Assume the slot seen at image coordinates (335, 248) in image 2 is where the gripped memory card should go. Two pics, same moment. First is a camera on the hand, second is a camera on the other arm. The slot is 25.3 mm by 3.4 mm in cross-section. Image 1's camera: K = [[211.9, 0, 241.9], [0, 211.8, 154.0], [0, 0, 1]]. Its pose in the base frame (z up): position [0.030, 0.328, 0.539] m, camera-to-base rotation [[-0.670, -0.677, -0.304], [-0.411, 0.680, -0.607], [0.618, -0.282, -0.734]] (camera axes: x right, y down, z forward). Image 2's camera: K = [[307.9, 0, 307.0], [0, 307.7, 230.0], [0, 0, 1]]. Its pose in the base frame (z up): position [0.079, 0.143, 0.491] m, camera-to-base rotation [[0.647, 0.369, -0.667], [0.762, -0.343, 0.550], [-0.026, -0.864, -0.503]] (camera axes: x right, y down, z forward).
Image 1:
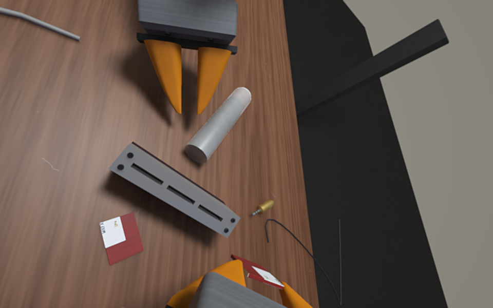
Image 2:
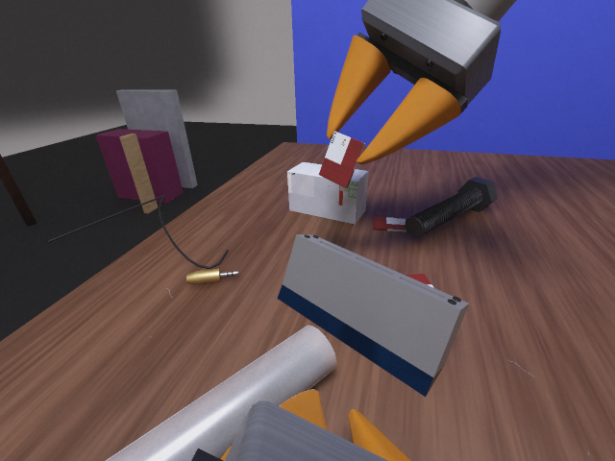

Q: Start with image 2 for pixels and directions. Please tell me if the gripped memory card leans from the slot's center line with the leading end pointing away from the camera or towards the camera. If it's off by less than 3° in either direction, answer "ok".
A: Away

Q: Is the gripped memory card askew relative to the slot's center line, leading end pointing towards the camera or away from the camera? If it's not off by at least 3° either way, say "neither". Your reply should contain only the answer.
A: Away

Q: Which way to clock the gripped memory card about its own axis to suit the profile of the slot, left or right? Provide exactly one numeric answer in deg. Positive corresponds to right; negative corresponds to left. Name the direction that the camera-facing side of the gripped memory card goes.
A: -8

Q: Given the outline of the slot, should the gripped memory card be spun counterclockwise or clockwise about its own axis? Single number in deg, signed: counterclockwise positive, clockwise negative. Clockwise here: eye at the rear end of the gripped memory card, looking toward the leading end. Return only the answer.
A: -8

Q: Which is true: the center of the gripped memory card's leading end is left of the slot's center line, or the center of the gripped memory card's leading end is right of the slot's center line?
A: Left

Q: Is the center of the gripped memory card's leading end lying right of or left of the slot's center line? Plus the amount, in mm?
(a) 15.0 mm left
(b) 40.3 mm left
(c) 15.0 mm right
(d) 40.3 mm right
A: a

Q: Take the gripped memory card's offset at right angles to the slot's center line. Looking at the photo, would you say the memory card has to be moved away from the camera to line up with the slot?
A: No

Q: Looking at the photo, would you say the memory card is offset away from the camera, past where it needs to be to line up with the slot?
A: Yes

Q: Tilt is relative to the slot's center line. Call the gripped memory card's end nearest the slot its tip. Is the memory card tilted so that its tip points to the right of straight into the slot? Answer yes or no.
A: no

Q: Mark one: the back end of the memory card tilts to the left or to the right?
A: right
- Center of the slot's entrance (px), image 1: (210, 213)
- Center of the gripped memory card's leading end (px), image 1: (245, 261)
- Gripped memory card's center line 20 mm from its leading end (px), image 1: (257, 272)
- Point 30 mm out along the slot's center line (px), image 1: (222, 227)
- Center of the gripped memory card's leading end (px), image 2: (332, 181)
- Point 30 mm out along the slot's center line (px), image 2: (348, 204)
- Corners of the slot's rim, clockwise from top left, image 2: (319, 241), (322, 241), (352, 255), (349, 255)
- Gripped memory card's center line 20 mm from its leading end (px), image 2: (343, 154)
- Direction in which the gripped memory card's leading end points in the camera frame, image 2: [-0.33, 0.87, 0.36]
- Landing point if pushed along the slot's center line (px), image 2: (316, 236)
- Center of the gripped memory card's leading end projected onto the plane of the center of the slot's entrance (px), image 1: (225, 235)

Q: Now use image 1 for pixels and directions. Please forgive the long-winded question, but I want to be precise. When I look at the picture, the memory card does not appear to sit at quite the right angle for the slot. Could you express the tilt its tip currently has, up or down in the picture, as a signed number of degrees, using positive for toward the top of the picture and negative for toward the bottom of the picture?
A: -11°
